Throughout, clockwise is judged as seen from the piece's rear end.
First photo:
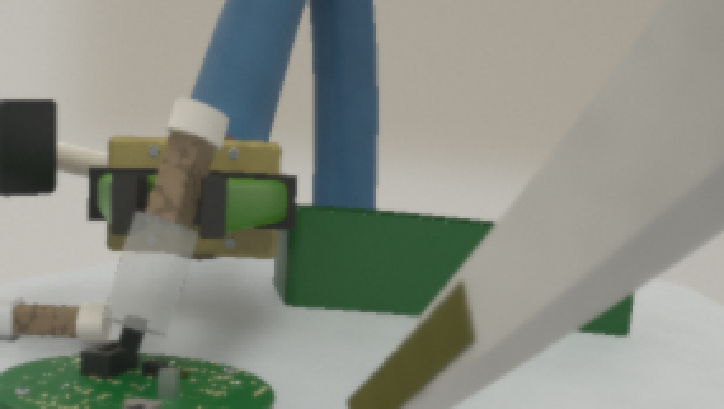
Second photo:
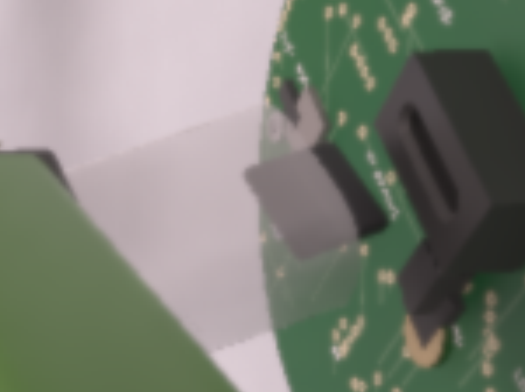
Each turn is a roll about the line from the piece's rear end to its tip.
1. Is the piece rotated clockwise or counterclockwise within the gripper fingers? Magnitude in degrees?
clockwise, 21°
